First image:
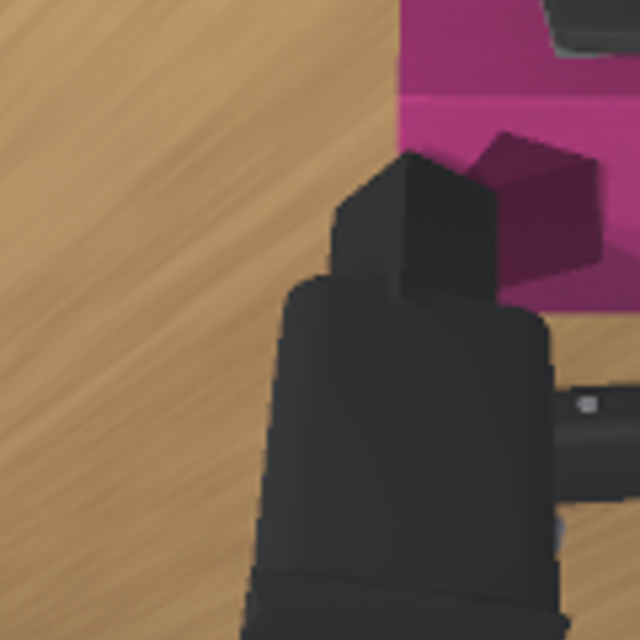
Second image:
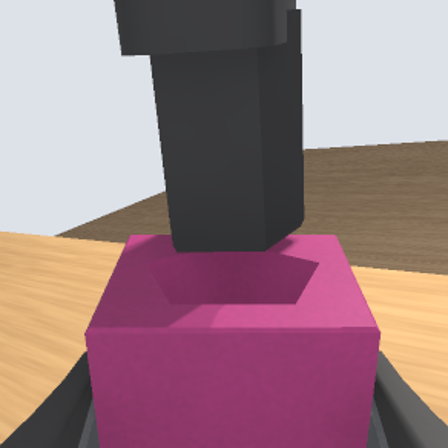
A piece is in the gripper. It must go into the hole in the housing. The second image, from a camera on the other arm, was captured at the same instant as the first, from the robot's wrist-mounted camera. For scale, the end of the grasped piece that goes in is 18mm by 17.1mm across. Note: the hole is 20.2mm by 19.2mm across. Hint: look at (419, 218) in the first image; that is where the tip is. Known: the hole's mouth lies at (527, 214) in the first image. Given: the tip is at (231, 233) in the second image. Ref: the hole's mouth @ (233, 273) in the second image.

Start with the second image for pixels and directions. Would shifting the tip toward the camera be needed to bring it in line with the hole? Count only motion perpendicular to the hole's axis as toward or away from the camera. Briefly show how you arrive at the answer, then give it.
The second image: tip at (231, 233), hole at (233, 273)
The first image: tip at (419, 218), hole at (527, 214)
Let g be the gap along the axis, d the offset away from the second image's camera, and s the offset to the right in the second image
s ≈ -0.1 mm
In the second image it looks 5.0 mm out along the axis: 0.93 g + 0.36 d = 5.0
In the first image it looks -11.9 mm across the axis (right is positive): -1.0 d + 0.1 s = -11.9
Solving: g = 0.8 mm, d = 11.9 mm
Answer: Yes
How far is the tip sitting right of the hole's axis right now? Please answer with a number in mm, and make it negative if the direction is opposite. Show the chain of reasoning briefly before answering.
Tip at (231, 233), hole at (233, 273)
Gap along the axis ≈ 0.8 mm
Pushed straight in, it lands at (231, 239)
Its miss has a component of 1.0 px left
Scale that way ≈ 8.35 px/mm
Offset = 1.0 / 8.35 = 0.1 mm
Answer: -0.1
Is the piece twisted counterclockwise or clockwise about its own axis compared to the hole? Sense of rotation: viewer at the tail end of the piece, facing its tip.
Clockwise
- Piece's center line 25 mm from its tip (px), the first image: (412, 375)
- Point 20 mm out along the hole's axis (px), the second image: (232, 75)
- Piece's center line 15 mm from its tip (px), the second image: (222, 106)
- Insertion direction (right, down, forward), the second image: [0.00, 0.87, 0.50]
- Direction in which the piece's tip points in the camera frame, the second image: [0.06, 0.87, 0.48]
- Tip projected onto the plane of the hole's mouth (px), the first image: (419, 215)
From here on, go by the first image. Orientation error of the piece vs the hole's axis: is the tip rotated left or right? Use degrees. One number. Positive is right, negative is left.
1
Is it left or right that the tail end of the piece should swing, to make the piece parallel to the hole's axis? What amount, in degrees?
1° right
